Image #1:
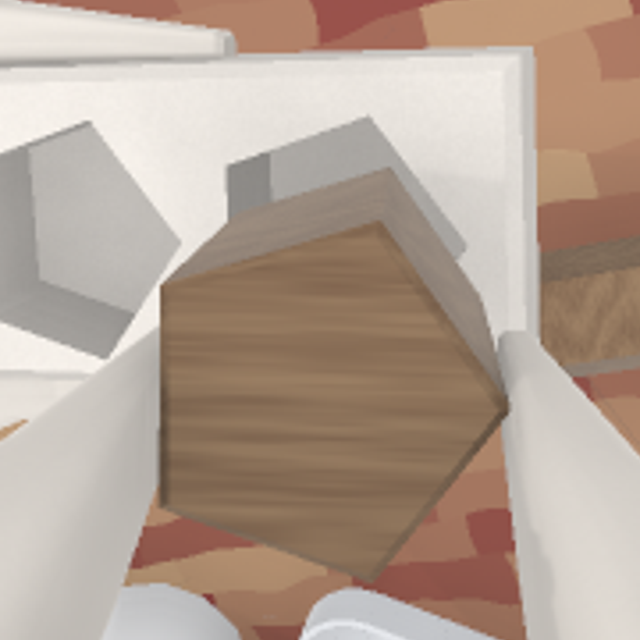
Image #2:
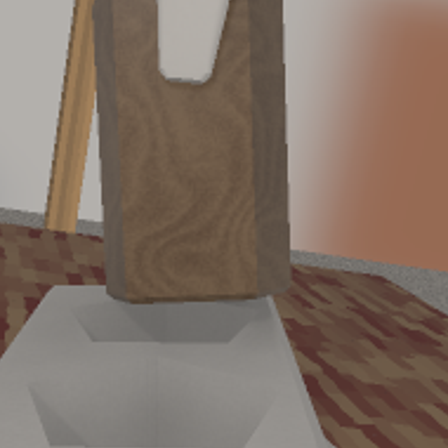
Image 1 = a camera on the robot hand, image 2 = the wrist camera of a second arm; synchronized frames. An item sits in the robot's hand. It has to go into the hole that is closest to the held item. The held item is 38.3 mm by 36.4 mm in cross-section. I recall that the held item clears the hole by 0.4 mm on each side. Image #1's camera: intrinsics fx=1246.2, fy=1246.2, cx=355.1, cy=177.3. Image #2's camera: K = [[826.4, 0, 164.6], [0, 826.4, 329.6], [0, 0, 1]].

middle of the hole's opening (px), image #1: [333, 244]
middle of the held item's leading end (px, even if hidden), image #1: [346, 291]
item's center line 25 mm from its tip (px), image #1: [336, 328]
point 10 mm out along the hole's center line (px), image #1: [316, 258]
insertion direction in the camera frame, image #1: [0.23, -0.16, 0.96]
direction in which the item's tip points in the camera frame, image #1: [0.04, -0.10, 0.99]
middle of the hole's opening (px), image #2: [163, 317]
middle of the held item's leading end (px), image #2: [196, 297]
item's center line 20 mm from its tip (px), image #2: [192, 195]
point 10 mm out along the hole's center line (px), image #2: [163, 267]
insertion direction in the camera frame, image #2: [-0.01, 0.96, 0.28]
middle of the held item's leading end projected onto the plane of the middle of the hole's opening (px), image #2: [196, 314]
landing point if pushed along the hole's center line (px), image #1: [351, 286]
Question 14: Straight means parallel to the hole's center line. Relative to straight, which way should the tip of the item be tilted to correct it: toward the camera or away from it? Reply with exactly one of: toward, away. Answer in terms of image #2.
away
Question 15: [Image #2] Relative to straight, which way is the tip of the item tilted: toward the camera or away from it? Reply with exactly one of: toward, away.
toward
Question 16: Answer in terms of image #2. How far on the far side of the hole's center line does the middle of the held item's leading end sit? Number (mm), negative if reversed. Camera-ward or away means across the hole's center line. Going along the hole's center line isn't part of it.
+3
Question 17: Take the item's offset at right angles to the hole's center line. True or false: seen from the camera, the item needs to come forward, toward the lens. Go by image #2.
True
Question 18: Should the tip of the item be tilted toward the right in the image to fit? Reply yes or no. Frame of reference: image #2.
no
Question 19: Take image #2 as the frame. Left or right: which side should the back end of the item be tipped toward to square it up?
Right
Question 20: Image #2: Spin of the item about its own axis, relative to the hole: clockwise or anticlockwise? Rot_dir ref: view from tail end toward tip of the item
clockwise
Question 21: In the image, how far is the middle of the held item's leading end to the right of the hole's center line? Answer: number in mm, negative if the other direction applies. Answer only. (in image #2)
+7
